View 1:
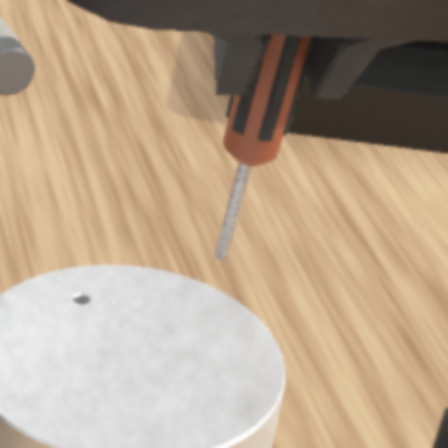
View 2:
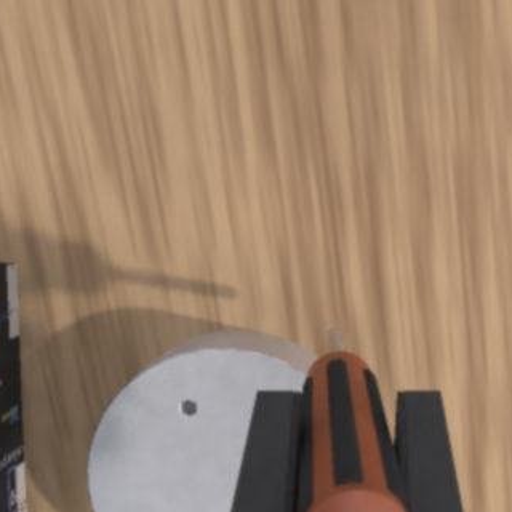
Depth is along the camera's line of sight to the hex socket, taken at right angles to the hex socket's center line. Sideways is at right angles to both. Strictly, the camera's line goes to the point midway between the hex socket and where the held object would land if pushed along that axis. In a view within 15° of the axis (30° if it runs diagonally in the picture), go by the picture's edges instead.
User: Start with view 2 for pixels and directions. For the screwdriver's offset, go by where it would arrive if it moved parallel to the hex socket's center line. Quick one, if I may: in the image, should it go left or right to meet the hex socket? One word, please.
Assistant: left

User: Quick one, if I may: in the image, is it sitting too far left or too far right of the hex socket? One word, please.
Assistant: right

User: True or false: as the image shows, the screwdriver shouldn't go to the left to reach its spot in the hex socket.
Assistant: False

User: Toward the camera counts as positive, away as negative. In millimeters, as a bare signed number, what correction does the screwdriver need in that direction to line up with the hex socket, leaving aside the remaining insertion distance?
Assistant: -38

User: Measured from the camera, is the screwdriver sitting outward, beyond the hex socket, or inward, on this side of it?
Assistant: Inward

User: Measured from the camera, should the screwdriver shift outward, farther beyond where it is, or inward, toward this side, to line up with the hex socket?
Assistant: Outward

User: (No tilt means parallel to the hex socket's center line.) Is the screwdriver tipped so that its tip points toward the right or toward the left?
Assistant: Its tip points toward the left.

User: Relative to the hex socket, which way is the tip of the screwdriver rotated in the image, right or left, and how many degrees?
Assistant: Left, 6 degrees

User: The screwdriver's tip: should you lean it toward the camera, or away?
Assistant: away

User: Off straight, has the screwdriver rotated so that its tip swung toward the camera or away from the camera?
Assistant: Toward the camera
